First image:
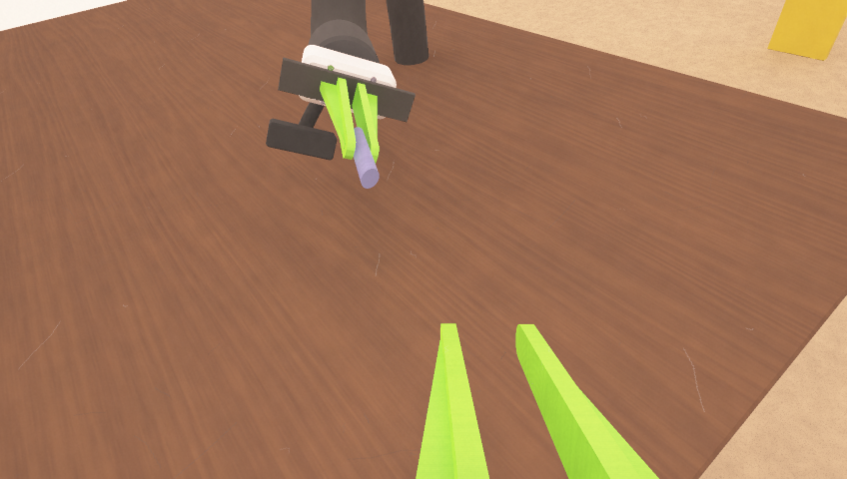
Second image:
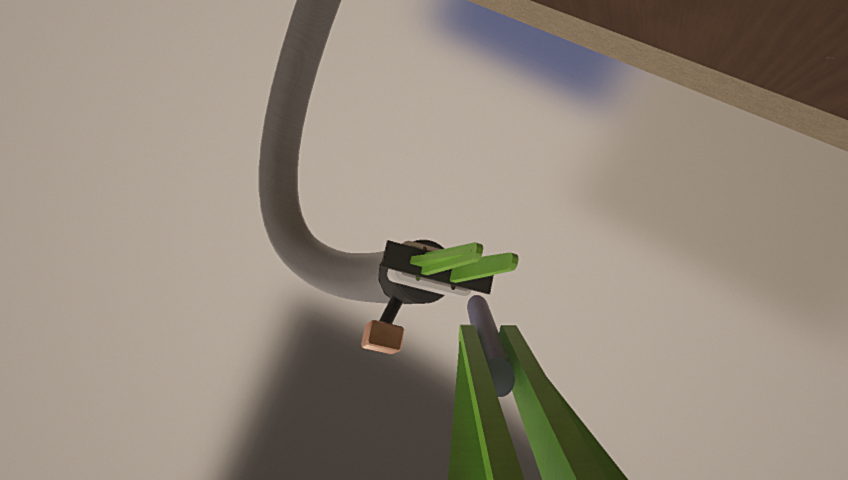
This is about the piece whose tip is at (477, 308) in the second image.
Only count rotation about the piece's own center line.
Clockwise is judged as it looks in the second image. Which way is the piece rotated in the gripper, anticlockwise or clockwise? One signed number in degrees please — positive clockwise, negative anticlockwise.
-12.8

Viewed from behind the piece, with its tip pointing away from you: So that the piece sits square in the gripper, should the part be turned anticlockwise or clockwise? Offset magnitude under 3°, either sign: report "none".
clockwise

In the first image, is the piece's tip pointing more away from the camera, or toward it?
toward

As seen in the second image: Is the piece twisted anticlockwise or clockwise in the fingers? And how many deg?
12.8° anticlockwise
